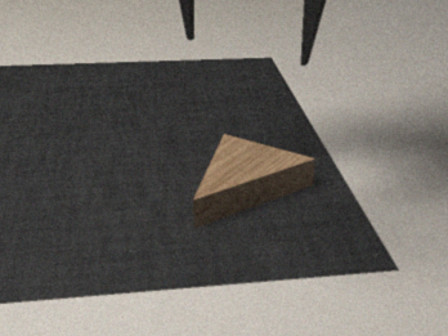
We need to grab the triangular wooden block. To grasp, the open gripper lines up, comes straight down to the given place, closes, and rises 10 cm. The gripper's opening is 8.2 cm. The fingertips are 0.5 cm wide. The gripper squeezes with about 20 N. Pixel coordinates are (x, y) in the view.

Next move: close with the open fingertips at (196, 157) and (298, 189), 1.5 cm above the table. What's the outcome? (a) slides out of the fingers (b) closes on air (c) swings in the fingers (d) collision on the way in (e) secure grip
e
